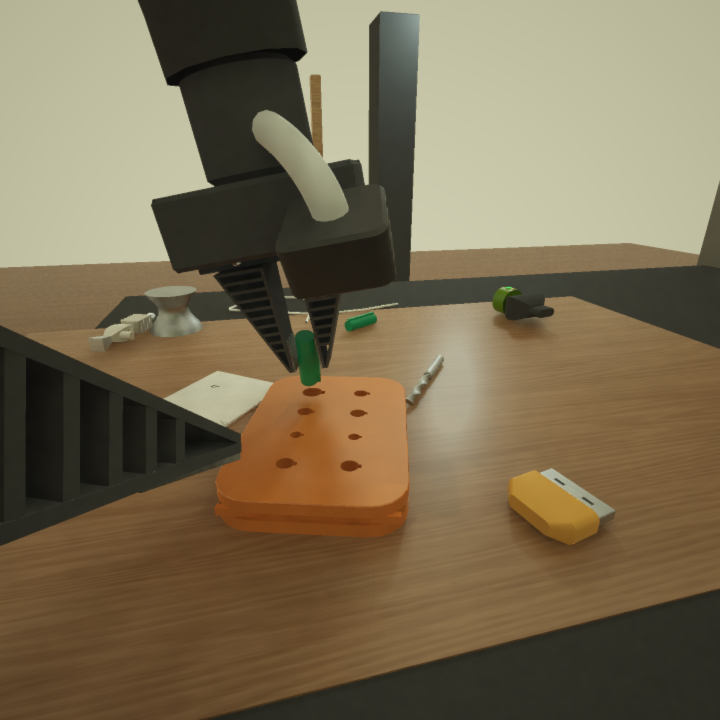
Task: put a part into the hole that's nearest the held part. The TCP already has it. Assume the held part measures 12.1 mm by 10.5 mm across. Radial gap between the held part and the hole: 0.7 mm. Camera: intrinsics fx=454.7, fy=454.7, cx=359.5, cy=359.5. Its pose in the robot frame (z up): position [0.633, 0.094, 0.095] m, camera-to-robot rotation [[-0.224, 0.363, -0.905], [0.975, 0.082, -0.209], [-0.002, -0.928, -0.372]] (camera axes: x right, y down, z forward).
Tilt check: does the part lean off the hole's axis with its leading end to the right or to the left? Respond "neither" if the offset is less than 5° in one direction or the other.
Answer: neither

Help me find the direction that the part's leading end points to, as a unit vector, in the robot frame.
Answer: [-0.37, -0.09, -0.93]

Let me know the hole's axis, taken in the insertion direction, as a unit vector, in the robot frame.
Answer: [0.00, 0.00, -1.00]

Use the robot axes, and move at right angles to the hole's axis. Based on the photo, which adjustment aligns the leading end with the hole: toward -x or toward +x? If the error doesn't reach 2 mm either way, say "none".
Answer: none

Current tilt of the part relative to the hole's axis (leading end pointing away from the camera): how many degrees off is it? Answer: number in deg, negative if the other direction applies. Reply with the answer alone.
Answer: 22

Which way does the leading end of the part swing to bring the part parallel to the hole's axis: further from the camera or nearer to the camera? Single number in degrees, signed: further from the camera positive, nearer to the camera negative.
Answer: -22

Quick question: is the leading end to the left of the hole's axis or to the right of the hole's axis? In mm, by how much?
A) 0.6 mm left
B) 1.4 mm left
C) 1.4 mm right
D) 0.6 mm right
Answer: B

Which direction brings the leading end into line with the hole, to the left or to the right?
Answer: right

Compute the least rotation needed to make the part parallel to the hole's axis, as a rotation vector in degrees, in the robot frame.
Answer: [5, -22, 0]
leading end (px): (309, 379)
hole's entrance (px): (312, 392)
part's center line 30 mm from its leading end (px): (305, 342)
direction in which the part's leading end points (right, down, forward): [0.00, 0.72, 0.70]
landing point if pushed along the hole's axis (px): (309, 391)
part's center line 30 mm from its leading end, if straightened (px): (307, 331)
